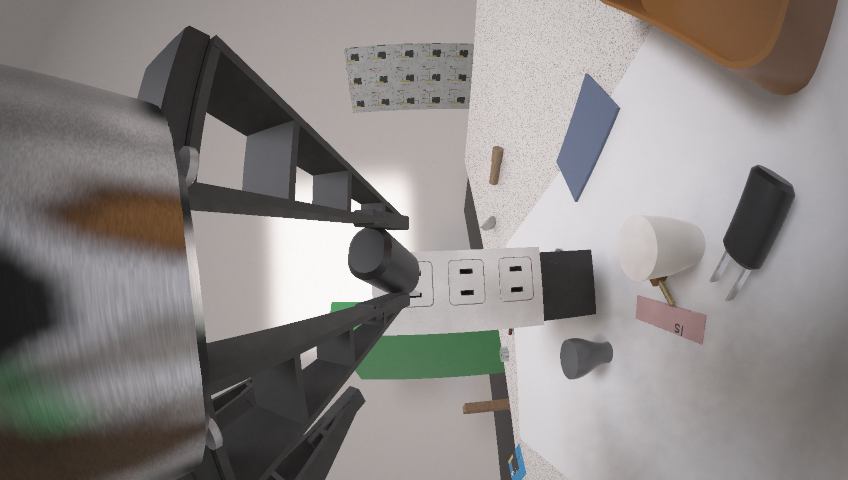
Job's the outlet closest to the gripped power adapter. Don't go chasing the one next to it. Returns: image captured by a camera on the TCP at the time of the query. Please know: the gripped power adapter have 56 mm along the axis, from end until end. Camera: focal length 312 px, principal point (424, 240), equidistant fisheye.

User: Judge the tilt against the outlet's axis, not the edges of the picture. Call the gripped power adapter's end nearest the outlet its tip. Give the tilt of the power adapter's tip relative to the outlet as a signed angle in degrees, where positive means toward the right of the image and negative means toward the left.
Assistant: +18°

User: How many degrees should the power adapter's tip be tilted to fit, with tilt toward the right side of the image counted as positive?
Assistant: -18°

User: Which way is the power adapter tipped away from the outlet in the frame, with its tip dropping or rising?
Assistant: dropping
